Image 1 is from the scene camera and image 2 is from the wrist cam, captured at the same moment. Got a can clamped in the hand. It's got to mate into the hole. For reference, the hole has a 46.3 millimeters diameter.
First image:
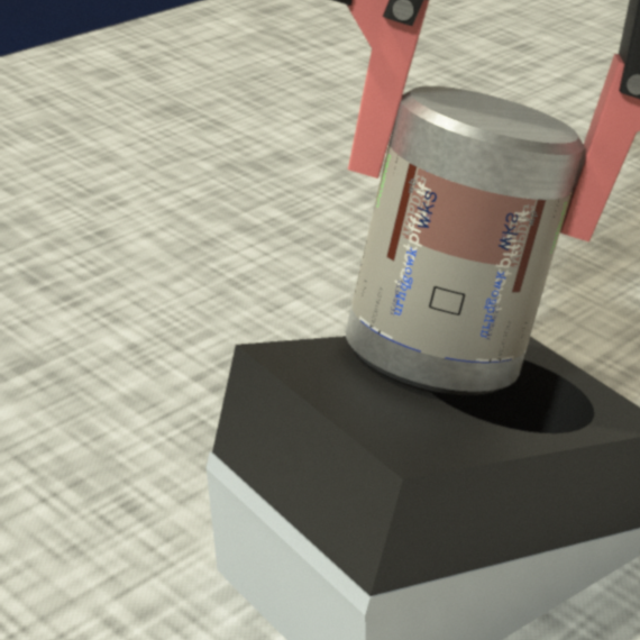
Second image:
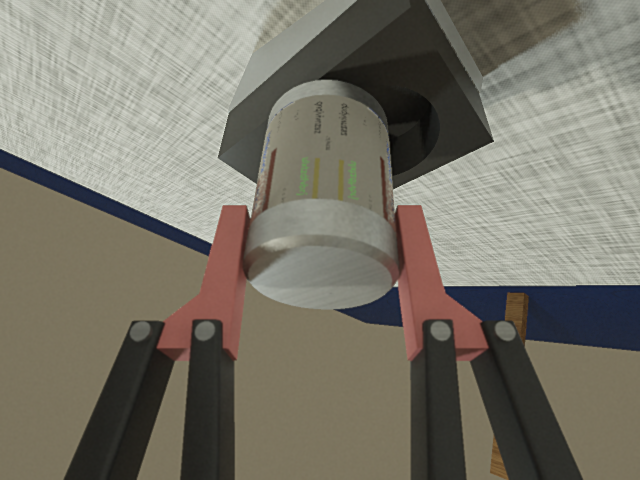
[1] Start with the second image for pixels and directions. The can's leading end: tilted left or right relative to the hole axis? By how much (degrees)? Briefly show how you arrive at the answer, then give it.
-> Leading end at [327, 129]
50 mm back along its center line: [321, 243]
If it were straight, that would be at [324, 243]
The difference has a component of 2.2 px left
At about 3.3 px/mm, that's 2.2 / 3.3 = 0.7 mm
Its rear end leans asin(0.7 / 50) = 1° that way, so its leading end points right
Answer: 1 degree right

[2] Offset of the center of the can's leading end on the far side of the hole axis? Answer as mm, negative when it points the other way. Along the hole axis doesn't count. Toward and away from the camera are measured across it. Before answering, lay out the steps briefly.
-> The second image: leading end at [327, 129], hole at [377, 138]
The first image: leading end at [431, 357], hole at [505, 388]
Let g be the gap along the axis, d the offset away from the second image's camera, and s the offset to the right in the second image
s ≈ -18.8 mm
In the second image it looks -5.2 mm out along the axis: 0.68 g + 0.73 d + 0.07 s = -5.2
In the first image it looks 2.0 mm out along the axis: 0.93 g - 0.37 d + 0.09 s = 2.0
Solving: g = 1.4 mm, d = -6.6 mm
Answer: -6.6
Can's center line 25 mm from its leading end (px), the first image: [455, 264]
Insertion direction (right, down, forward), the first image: [-0.28, 0.89, 0.36]
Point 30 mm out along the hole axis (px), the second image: [382, 199]
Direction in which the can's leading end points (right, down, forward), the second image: [0.05, -0.85, 0.53]
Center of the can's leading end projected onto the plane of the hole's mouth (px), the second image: [327, 127]
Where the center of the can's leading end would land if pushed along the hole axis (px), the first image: [429, 362]

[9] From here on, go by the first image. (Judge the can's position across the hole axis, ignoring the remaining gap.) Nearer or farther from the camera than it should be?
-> farther

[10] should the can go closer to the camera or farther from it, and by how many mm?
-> closer to the camera, 2.6 mm
